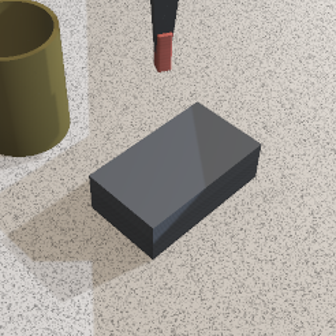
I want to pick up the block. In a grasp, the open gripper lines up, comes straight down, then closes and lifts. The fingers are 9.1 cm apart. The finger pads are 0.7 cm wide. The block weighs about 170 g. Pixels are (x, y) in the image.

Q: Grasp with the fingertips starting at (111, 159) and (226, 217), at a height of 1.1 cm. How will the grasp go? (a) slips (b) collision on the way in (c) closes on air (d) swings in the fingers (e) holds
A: e
